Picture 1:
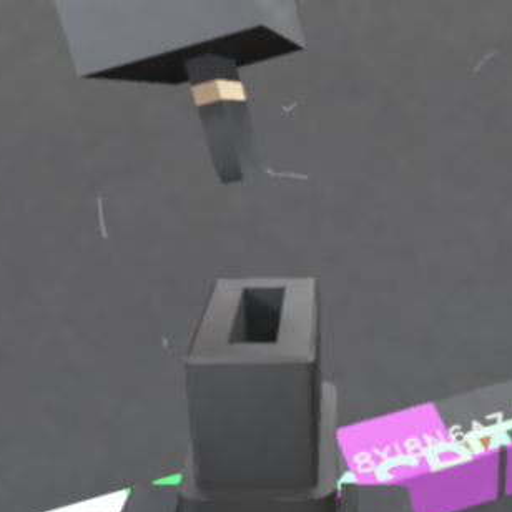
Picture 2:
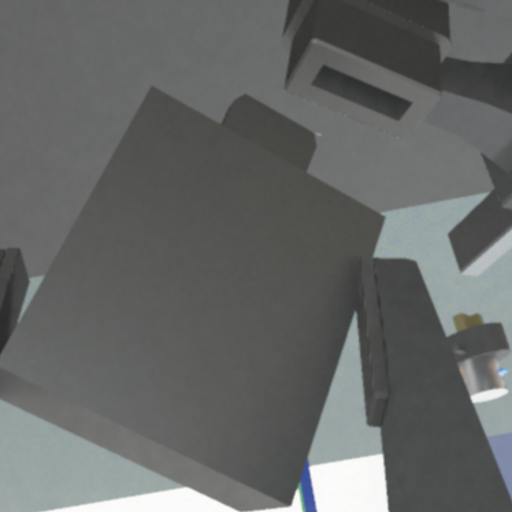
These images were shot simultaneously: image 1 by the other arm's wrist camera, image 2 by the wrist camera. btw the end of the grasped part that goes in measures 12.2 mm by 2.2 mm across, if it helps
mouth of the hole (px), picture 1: (258, 313)
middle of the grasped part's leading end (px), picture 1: (243, 177)
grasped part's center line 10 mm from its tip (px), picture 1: (212, 64)
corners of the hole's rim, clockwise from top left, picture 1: (243, 287), (285, 287), (276, 343), (226, 343)
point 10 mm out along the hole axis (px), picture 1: (252, 195)
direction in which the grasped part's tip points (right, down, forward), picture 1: [0.25, 0.93, 0.27]
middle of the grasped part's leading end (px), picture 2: (277, 116)
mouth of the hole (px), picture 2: (362, 93)
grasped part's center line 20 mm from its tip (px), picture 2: (222, 241)
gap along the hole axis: 9.2 mm
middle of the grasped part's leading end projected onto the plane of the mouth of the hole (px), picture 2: (284, 73)
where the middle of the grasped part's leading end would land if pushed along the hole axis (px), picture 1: (248, 274)
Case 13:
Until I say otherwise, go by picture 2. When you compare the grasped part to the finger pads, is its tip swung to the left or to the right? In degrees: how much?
19° right
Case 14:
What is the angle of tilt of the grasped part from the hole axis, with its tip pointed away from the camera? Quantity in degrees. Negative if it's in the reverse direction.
-10
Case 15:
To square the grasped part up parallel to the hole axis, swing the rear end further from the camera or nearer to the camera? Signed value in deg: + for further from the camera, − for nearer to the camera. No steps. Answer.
-10
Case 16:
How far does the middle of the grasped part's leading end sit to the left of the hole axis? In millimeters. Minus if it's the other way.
10.9
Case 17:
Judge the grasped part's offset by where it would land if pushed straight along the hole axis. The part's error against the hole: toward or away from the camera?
Toward
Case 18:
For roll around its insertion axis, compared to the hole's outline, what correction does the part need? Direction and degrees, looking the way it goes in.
Counterclockwise 3°
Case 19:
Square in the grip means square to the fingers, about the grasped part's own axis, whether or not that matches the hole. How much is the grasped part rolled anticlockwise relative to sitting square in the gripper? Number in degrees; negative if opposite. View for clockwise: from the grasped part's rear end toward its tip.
-23
